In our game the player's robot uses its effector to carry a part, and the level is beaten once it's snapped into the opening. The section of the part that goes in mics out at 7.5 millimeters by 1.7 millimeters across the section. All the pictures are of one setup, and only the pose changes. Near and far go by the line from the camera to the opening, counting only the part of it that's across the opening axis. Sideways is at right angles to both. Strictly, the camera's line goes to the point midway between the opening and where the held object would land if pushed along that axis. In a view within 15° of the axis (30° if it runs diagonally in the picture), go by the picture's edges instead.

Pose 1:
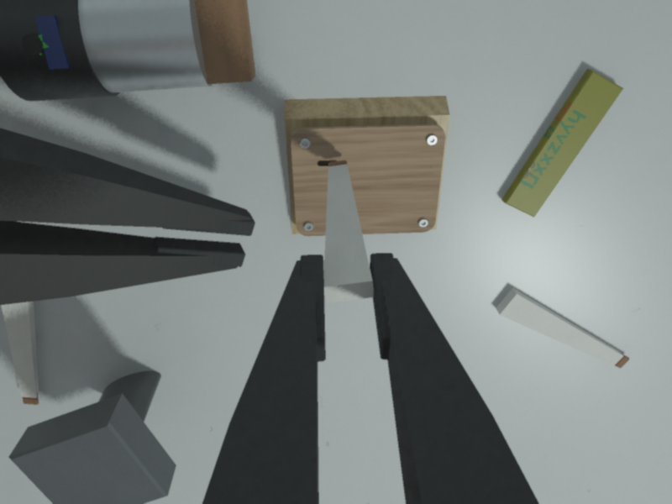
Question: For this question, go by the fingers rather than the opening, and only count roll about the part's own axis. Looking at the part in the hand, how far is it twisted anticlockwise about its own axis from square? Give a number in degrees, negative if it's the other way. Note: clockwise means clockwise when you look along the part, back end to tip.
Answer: +7

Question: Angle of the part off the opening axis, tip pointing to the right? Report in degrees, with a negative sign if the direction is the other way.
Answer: +1

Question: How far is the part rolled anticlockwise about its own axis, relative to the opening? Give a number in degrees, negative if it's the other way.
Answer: +7

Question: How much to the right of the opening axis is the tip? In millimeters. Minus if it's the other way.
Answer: +4.1

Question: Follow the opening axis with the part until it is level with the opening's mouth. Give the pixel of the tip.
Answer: (337, 159)

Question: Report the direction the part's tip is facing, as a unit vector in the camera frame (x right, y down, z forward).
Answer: [-0.04, -0.58, 0.81]

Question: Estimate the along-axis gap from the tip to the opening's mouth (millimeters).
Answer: 3.5

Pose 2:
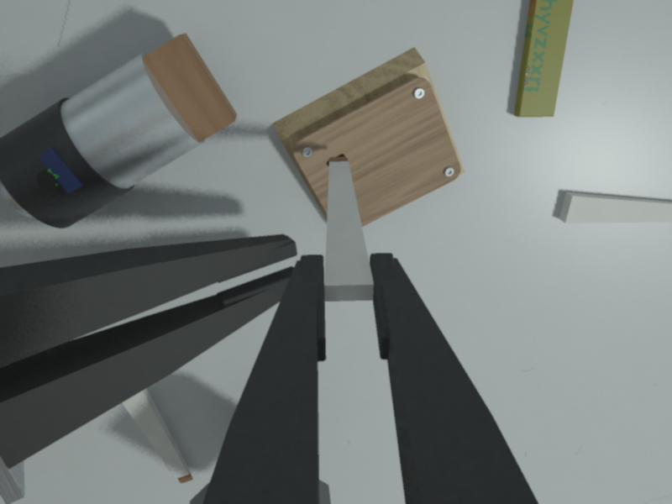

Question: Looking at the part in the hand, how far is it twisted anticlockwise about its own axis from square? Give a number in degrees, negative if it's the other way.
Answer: 0

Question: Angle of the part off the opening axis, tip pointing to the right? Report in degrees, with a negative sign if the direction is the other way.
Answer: +9

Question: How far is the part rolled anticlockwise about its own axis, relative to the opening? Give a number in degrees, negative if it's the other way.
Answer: -25

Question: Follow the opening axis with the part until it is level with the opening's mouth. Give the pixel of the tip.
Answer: (334, 149)

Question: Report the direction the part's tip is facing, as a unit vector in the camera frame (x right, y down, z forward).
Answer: [-0.03, -0.61, 0.79]

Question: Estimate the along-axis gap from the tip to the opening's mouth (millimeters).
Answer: 9.5

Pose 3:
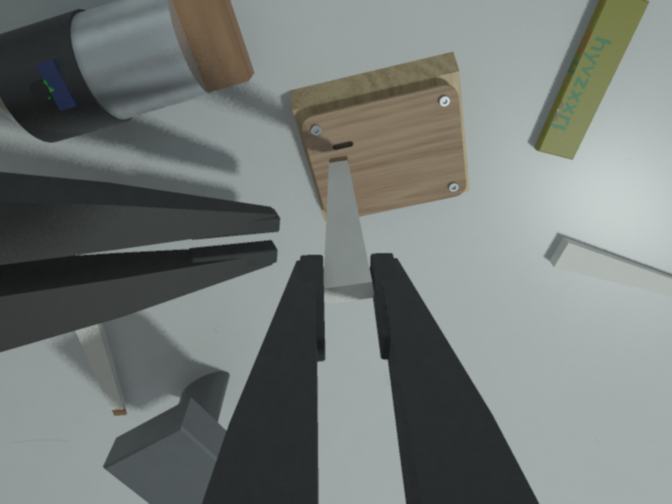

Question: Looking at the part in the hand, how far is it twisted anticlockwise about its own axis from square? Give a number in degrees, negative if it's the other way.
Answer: +8

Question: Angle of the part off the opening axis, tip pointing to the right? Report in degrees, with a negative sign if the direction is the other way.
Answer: 0

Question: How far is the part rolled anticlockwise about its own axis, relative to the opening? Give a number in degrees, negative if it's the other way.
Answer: -4

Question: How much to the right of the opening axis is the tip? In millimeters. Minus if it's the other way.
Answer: -2.2

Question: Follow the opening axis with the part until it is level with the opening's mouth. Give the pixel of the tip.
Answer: (337, 152)

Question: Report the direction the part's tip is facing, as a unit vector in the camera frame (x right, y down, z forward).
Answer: [-0.03, -0.61, 0.79]

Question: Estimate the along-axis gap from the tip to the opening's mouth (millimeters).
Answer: 5.2

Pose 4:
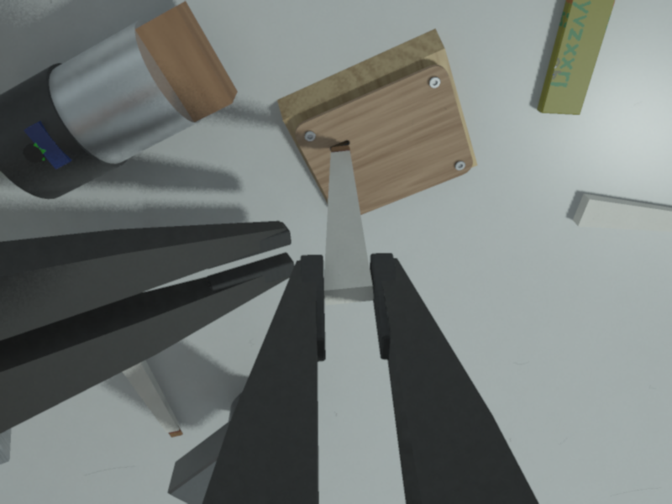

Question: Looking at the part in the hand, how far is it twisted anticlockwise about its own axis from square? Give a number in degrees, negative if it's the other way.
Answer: +6

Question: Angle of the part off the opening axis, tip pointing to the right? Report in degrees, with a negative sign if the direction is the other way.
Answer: +4

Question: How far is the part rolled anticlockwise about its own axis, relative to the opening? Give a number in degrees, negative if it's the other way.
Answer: -16

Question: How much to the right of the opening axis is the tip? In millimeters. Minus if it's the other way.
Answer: 0.0

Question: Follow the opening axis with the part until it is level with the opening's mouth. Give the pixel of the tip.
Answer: (339, 145)

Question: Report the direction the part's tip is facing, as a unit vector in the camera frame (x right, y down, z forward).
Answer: [-0.02, -0.66, 0.75]

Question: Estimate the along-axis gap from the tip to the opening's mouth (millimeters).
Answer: 1.7

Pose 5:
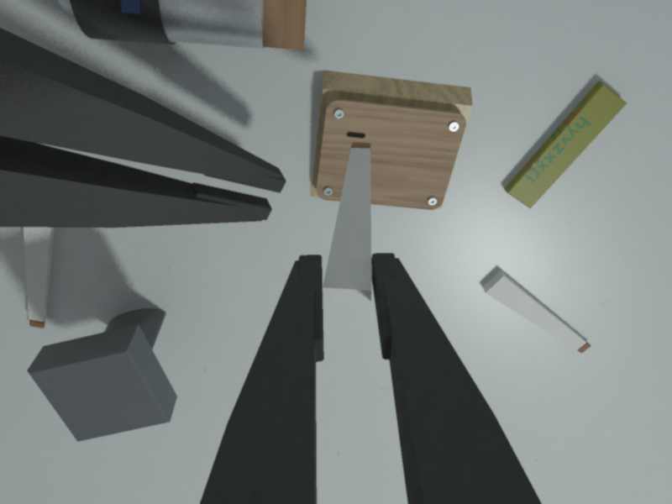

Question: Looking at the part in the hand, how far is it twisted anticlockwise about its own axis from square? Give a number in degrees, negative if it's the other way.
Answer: 0

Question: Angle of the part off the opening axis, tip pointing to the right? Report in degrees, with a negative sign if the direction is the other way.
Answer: +7

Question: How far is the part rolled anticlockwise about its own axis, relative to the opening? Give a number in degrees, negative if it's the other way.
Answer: +8

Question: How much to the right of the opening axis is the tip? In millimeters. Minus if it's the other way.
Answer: +1.7

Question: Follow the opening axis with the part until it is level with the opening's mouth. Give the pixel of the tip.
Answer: (357, 115)

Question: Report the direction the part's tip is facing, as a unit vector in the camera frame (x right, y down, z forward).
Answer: [0.09, -0.68, 0.73]

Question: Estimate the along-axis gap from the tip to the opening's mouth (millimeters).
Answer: 26.5

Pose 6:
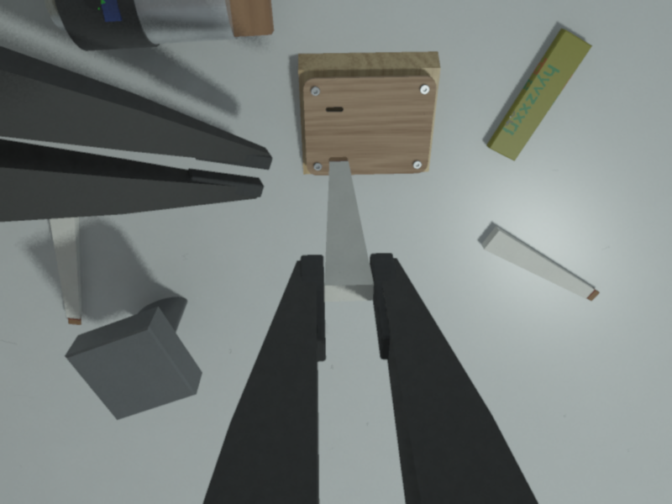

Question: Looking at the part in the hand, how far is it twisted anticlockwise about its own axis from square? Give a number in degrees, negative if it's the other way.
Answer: 0

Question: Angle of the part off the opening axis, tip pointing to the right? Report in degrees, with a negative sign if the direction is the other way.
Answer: 0

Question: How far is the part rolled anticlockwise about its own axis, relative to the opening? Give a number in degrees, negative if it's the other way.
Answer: 0

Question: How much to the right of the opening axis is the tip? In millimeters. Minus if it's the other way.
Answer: 0.0

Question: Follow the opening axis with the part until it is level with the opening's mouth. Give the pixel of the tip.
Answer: (334, 109)

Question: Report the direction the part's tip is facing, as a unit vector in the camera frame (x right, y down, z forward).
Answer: [-0.03, -0.61, 0.79]

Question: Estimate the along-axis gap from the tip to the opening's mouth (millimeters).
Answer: 49.2

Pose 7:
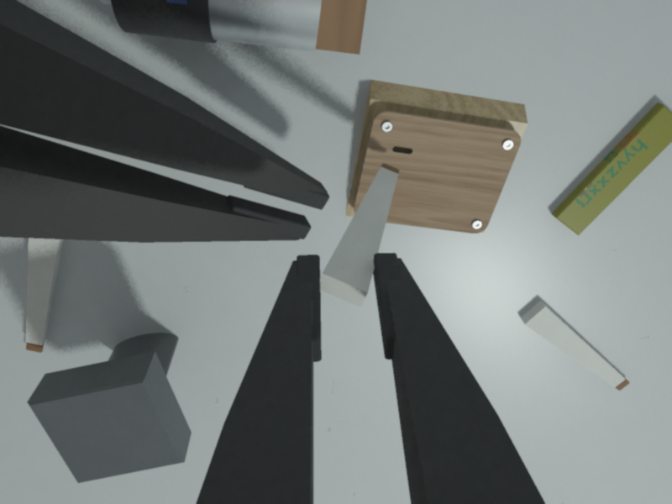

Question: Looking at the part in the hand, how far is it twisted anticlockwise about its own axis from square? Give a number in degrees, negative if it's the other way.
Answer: -18

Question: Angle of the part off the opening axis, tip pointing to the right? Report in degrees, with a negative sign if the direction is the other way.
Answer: +16

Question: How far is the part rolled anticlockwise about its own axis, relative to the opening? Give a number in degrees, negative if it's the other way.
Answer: -8

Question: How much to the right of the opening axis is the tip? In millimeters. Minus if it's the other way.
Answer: -6.5

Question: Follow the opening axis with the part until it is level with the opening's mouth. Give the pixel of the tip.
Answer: (388, 158)

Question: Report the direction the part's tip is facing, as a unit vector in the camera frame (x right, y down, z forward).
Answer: [0.25, -0.55, 0.79]

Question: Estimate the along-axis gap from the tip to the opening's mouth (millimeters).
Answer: 8.1

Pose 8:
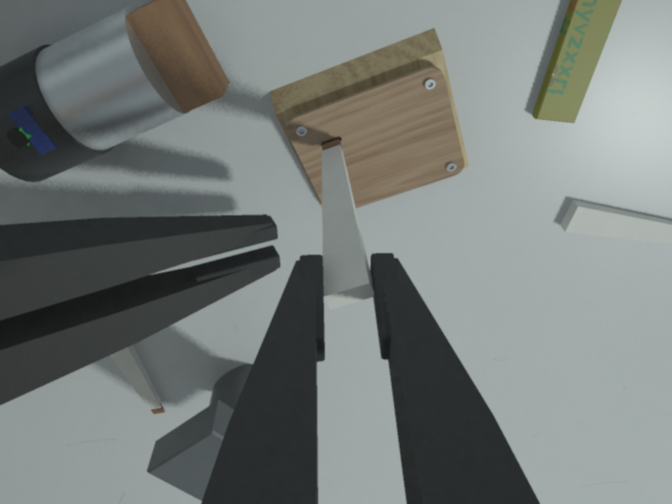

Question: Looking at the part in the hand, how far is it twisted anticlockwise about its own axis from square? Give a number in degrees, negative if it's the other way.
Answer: +20

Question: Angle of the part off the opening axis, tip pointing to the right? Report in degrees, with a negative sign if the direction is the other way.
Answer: 0

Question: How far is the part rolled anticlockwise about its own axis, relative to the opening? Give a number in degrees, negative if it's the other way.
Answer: 0

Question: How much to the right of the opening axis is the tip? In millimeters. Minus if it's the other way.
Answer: -0.1

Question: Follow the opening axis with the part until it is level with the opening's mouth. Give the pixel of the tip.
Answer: (331, 142)

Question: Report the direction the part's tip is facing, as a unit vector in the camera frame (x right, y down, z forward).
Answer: [-0.07, -0.68, 0.73]

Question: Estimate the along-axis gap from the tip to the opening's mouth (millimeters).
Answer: 1.2
